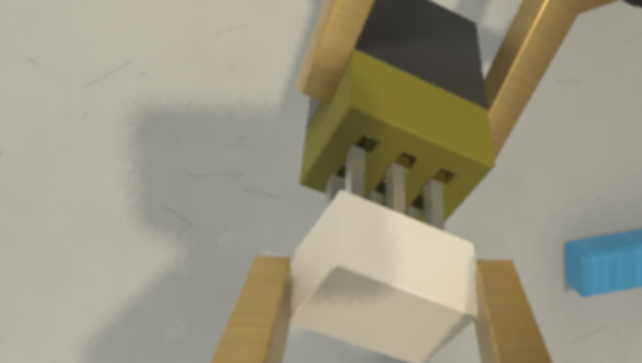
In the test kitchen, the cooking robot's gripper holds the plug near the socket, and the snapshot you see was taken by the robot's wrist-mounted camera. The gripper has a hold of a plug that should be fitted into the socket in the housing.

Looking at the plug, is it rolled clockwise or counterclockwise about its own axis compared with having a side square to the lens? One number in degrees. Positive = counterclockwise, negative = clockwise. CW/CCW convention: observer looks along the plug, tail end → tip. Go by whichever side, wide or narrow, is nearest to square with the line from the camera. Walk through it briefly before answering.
Across its tip, its midline runs from (339, 164) to (426, 200)
Square to the camera, that would run from (334, 182) to (434, 183)
So it's rolled about 29° clockwise
=> -29
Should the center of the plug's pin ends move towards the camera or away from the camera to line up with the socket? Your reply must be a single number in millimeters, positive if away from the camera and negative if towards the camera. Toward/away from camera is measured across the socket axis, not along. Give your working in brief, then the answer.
Tip at (384, 183), socket at (395, 176)
Gap along the axis ≈ 1.2 mm
Pushed straight in, it lands at (384, 178)
Its miss has a component of 1.9 px away from the camera
Scale that way ≈ 3.96 px/mm
Offset = 1.9 / 3.96 = 0.5 mm
=> -0.5
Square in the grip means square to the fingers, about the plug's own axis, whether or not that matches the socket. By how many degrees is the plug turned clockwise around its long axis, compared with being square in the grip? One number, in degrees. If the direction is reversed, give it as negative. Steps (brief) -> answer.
Across its tip, its midline runs from (339, 164) to (426, 200)
Square in the fingers, that would run from (334, 182) to (434, 183)
So it's rolled about 29° clockwise
=> 29
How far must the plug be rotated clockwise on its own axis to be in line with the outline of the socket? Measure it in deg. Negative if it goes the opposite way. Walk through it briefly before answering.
Across its tip, its midline runs from (339, 164) to (426, 200)
Matched to the socket, that would run from (339, 165) to (427, 200)
So it's rolled about 2° clockwise
=> -2
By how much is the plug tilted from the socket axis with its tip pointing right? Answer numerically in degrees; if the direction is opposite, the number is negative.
0
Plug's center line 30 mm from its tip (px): (382, 315)
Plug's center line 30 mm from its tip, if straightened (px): (382, 315)
